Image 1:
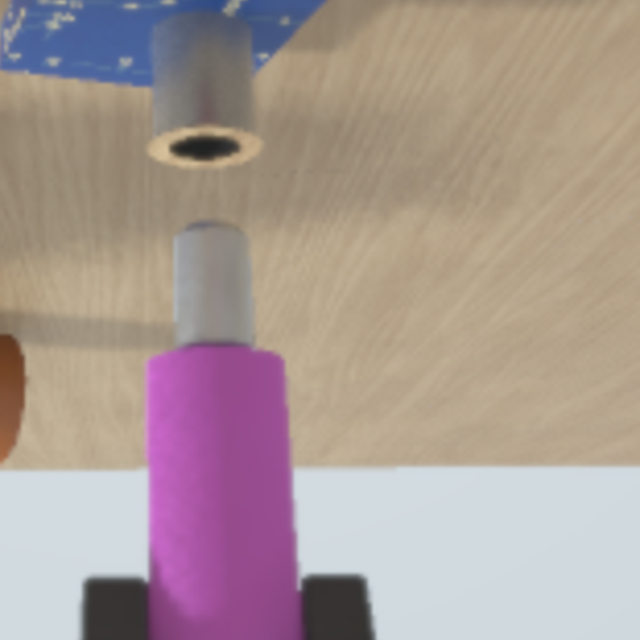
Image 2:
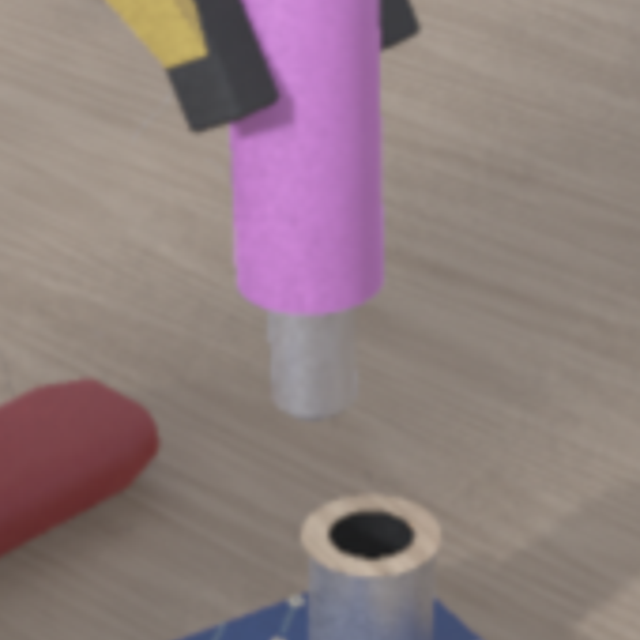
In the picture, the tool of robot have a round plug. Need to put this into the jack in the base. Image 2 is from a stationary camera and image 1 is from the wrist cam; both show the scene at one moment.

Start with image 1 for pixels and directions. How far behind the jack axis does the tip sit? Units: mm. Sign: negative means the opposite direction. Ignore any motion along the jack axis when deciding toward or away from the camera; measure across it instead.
-7.2
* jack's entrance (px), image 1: (205, 147)
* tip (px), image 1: (210, 229)
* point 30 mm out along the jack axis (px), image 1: (213, 418)
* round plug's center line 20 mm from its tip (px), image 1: (218, 425)
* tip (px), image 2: (315, 406)
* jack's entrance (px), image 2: (371, 534)
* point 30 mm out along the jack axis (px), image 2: (371, 266)
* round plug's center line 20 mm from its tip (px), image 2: (308, 223)
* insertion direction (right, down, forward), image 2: [0.00, 0.91, 0.42]
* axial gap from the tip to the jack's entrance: 11.9 mm
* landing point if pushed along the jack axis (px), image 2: (316, 507)
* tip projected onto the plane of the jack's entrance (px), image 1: (207, 125)
